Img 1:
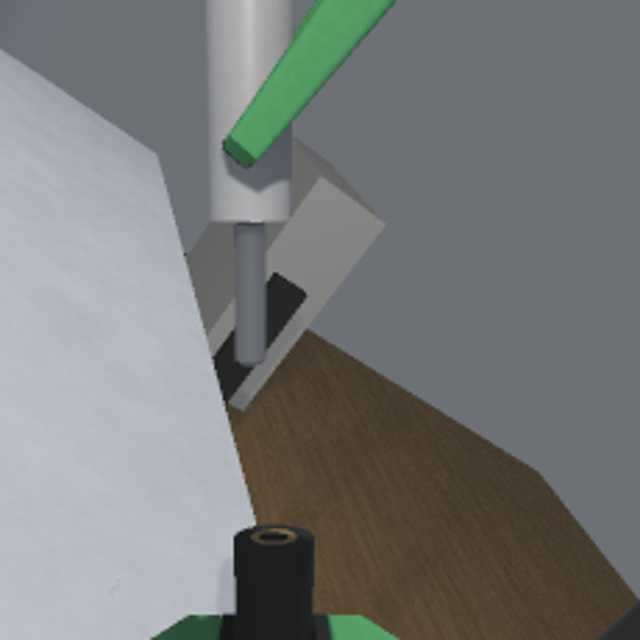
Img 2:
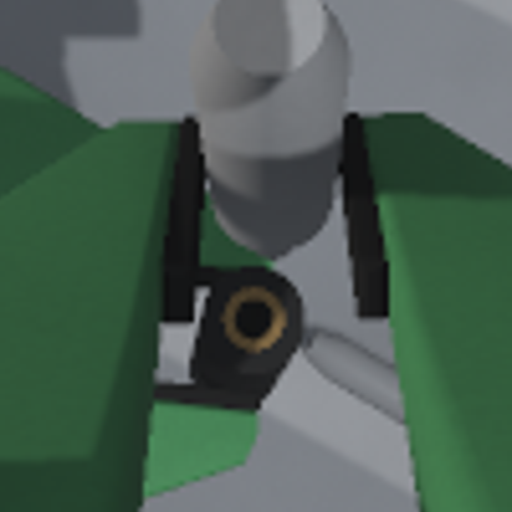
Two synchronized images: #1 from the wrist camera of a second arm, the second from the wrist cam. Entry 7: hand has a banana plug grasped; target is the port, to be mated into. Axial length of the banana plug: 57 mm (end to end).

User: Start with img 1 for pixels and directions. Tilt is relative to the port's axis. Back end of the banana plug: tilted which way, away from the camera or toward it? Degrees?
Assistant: Toward the camera, 5°
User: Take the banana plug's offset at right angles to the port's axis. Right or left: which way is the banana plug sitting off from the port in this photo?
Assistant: left
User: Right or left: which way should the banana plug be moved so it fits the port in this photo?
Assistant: right
